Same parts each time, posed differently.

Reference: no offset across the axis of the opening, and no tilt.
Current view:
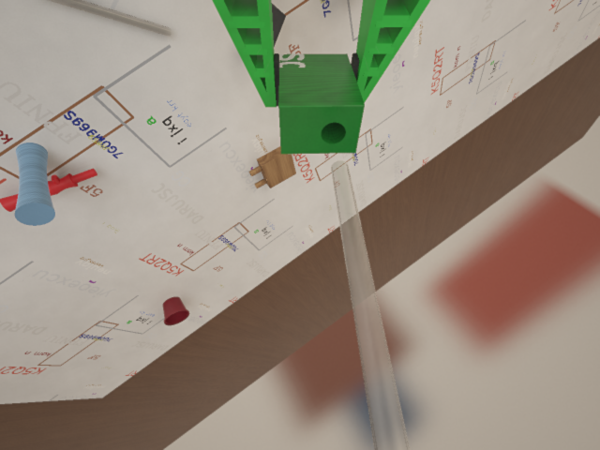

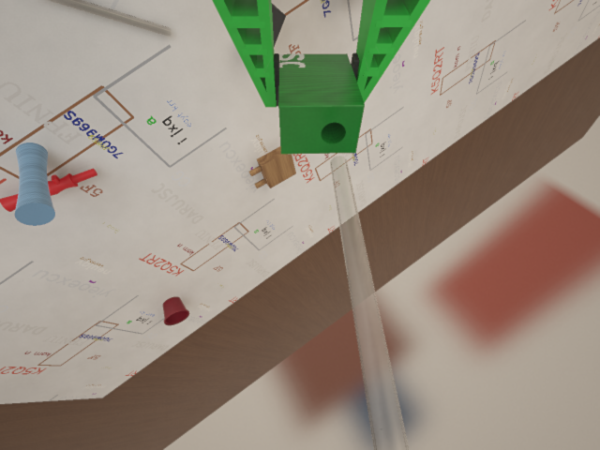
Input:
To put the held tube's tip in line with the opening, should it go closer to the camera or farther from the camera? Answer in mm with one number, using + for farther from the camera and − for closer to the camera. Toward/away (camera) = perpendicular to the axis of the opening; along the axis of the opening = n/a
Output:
-0.5
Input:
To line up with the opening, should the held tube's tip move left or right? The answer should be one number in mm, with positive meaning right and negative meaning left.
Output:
0.1
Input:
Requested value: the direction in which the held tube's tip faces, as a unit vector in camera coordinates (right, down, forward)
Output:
[-0.03, -0.75, 0.66]
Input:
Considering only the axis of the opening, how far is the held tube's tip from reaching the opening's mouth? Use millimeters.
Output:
15.5 mm

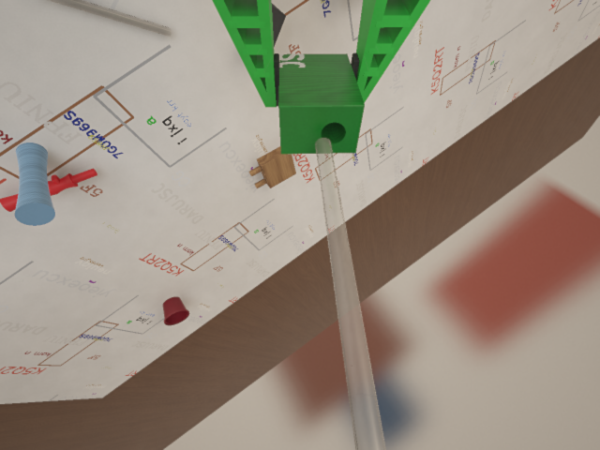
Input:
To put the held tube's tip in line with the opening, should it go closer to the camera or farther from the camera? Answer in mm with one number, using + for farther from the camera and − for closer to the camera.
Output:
-0.4
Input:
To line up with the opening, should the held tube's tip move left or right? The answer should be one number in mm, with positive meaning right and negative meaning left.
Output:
4.1
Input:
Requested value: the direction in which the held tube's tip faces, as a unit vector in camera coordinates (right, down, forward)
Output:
[-0.06, -0.81, 0.59]
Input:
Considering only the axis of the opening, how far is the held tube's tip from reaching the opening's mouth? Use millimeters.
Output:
4.3 mm

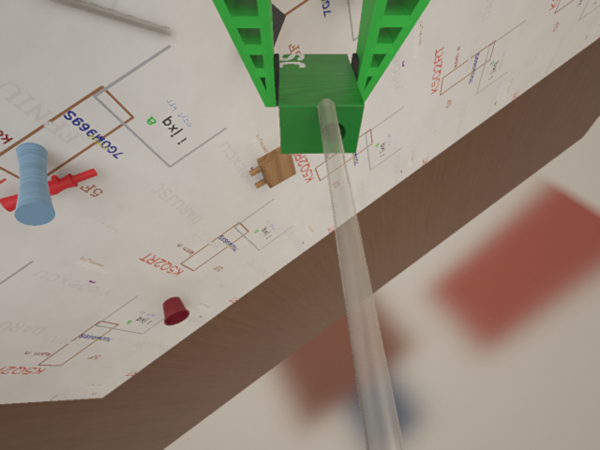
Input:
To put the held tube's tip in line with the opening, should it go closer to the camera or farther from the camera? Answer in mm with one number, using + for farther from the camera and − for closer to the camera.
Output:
11.9
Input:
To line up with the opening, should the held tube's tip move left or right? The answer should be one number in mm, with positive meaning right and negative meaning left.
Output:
0.8
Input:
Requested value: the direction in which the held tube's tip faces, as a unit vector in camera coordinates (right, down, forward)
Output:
[-0.04, -0.80, 0.60]
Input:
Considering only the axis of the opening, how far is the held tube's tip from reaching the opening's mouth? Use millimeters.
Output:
1.9 mm

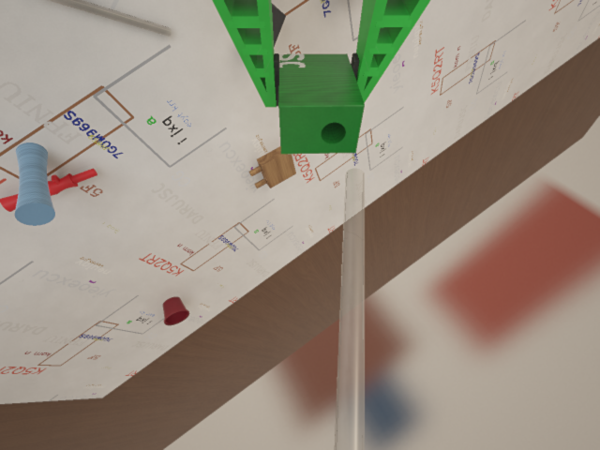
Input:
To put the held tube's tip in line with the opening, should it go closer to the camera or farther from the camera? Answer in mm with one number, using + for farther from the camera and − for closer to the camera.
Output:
0.3
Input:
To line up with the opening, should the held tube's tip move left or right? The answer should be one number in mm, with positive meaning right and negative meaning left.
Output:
-4.1
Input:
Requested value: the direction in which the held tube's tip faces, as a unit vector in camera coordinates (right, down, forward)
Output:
[0.11, -0.85, 0.51]
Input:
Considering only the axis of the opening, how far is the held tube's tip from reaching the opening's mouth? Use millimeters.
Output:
23.4 mm
